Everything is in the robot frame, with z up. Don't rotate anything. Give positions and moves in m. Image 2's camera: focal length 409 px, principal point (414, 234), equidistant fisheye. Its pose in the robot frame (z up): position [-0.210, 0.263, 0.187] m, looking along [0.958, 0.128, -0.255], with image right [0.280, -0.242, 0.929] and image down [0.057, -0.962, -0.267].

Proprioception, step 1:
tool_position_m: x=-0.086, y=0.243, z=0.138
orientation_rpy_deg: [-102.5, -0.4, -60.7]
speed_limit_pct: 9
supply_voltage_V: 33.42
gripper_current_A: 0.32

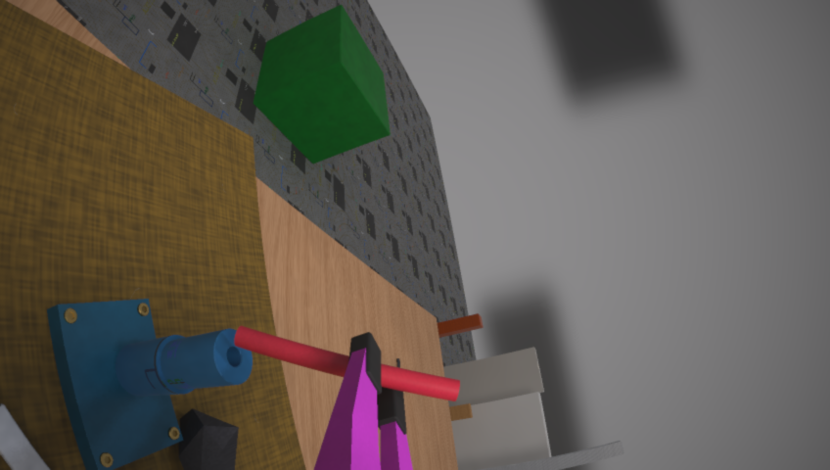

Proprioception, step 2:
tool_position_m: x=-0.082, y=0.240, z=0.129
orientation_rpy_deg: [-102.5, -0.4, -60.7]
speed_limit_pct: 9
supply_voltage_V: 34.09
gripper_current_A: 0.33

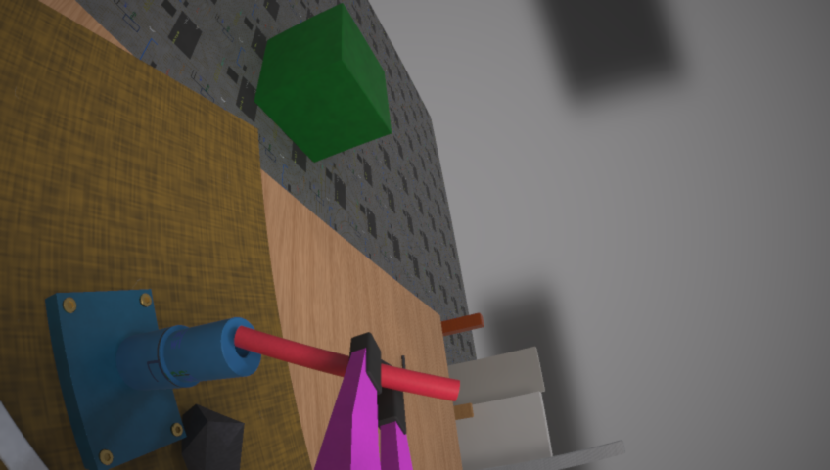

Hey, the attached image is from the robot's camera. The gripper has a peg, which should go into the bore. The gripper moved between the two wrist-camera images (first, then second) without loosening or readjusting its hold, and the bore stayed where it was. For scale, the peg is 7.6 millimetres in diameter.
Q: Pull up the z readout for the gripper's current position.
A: 0.129 m
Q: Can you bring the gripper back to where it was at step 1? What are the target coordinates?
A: x=-0.086, y=0.243, z=0.138
